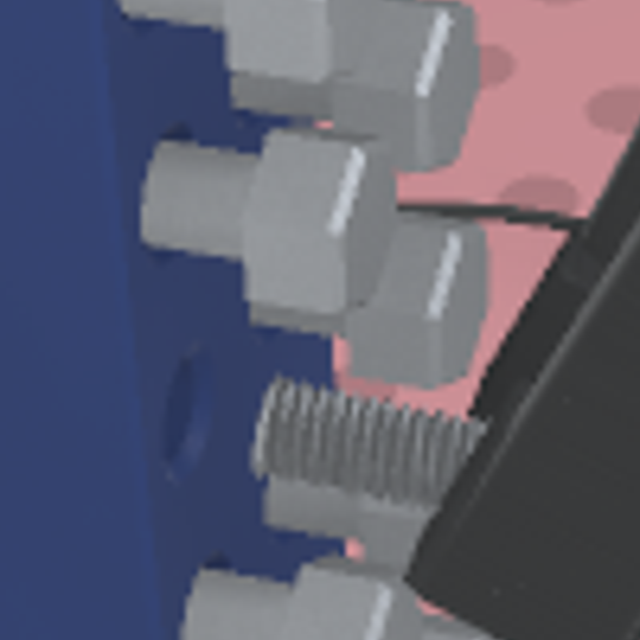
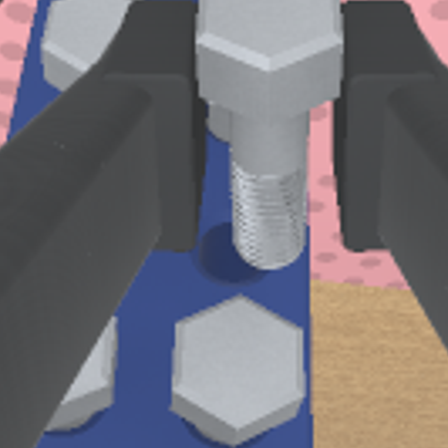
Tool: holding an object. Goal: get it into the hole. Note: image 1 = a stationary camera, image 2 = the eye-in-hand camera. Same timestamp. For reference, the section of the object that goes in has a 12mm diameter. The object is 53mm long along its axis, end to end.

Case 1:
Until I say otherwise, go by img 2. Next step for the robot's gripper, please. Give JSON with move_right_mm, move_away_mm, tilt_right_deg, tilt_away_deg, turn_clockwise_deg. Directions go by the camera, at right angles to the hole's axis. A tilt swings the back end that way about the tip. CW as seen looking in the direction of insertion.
{"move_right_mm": -5.9, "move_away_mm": 3.8, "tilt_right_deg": 7, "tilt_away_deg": -6, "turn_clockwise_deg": 0}
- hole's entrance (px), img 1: (188, 413)
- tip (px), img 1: (265, 425)
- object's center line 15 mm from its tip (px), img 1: (394, 452)
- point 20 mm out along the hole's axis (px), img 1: (352, 442)
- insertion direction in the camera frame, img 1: [-0.92, -0.19, 0.35]
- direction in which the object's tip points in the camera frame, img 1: [-0.96, -0.22, 0.19]
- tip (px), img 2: (269, 242)
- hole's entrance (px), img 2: (233, 247)
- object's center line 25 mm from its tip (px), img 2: (269, 147)
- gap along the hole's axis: 12 mm
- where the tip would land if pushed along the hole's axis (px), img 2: (262, 271)
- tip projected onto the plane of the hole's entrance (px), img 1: (168, 408)
